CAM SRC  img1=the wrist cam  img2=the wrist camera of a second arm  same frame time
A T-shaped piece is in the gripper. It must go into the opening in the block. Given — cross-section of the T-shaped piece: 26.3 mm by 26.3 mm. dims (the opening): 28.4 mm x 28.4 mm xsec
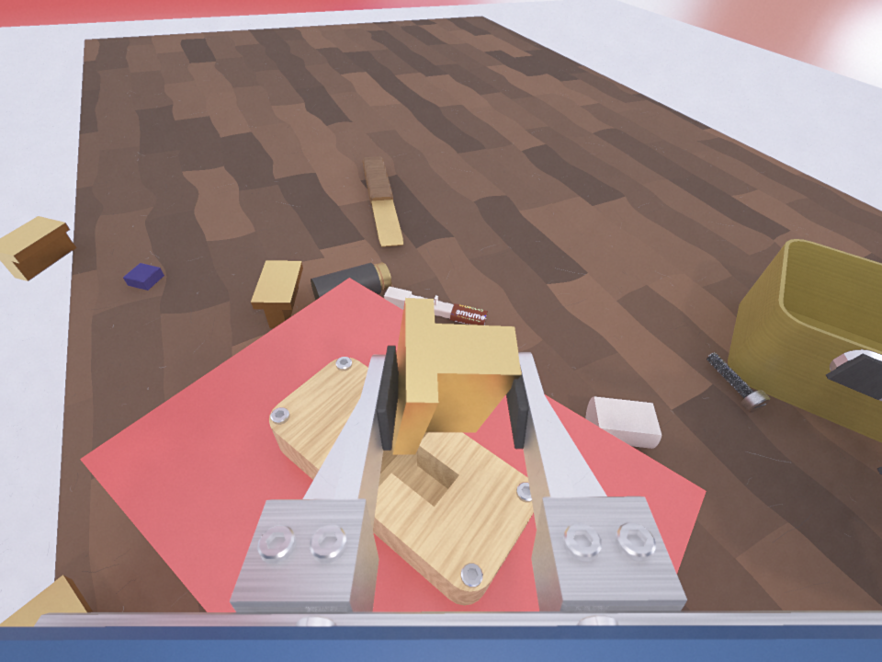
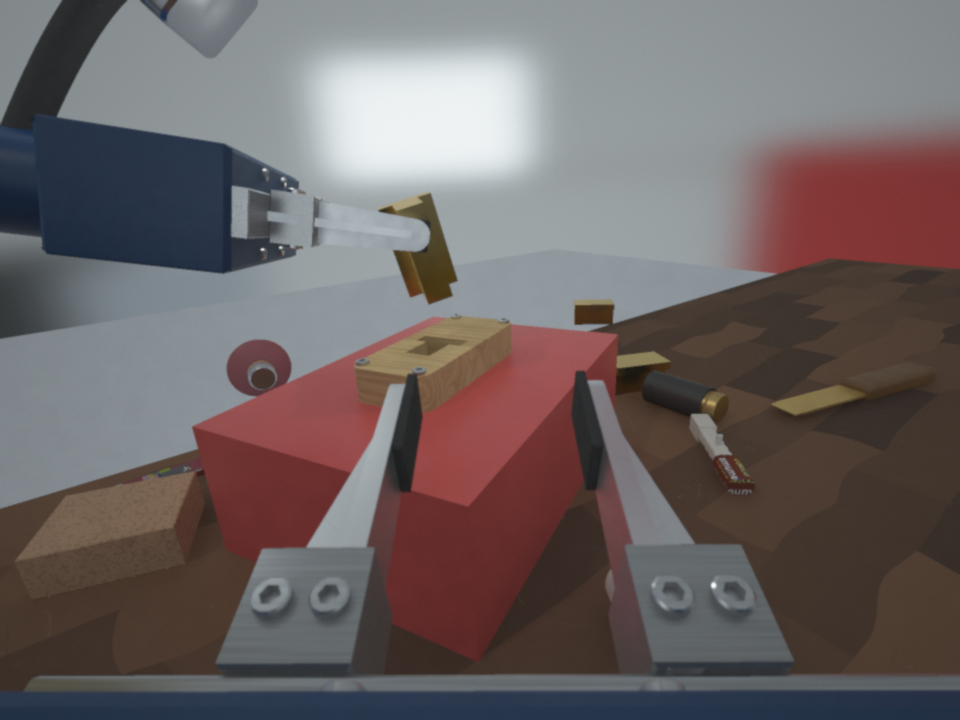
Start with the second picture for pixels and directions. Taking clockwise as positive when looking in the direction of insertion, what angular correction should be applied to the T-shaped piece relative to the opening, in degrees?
42°
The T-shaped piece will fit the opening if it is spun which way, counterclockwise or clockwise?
clockwise
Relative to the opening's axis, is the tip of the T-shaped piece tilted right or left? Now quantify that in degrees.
13 degrees right
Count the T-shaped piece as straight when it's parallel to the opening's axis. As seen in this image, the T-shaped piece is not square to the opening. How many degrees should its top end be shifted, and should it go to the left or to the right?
13 degrees, to the right
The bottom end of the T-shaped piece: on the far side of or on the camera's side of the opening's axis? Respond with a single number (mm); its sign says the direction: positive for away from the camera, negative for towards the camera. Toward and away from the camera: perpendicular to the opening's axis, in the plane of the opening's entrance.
-5.0
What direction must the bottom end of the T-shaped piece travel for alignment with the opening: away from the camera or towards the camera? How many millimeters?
5.0 mm away
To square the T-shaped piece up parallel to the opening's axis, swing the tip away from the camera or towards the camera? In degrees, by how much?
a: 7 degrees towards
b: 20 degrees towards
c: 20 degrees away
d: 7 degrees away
a
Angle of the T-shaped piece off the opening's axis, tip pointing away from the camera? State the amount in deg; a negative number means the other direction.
7
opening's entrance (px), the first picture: (415, 466)
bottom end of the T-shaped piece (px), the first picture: (434, 413)
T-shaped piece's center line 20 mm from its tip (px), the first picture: (444, 389)
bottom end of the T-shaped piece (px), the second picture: (436, 292)
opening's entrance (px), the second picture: (432, 345)
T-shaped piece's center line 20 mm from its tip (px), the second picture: (423, 255)
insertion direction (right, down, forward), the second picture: [0.05, 0.94, 0.35]
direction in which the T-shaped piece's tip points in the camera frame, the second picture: [0.26, 0.85, 0.47]
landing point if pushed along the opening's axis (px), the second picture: (440, 348)
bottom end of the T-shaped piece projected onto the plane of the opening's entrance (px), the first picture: (430, 456)
